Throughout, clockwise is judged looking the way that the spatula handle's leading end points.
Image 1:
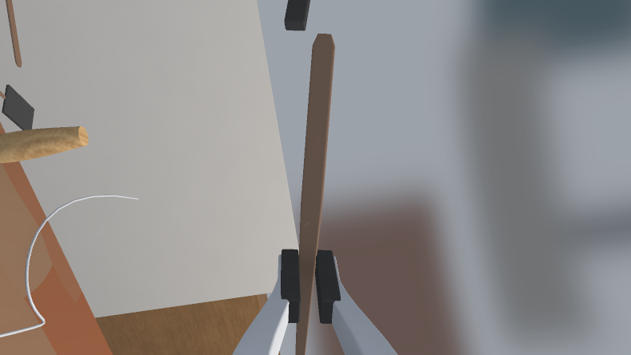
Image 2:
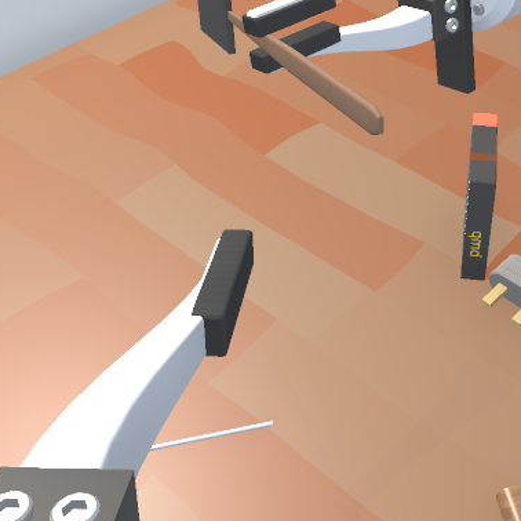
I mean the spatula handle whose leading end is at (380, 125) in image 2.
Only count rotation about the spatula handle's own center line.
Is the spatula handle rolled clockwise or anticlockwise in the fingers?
anticlockwise
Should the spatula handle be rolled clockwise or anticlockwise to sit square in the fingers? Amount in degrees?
clockwise, 8 degrees
